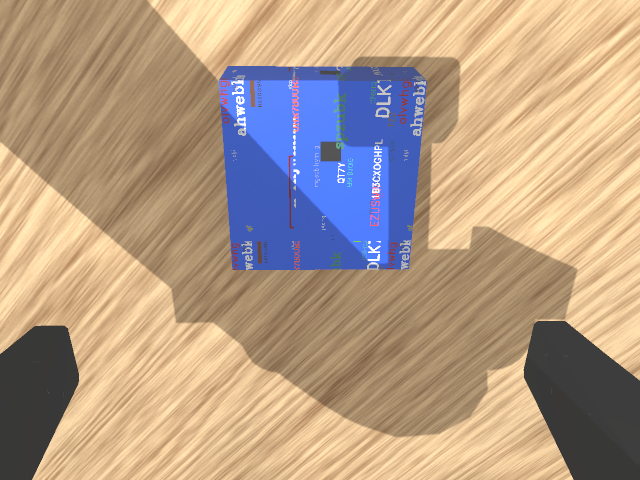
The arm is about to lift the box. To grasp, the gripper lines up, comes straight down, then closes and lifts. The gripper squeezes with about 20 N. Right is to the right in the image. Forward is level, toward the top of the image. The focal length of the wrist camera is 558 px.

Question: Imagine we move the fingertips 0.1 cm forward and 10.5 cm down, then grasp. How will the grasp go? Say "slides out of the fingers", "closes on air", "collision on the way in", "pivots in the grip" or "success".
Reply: success
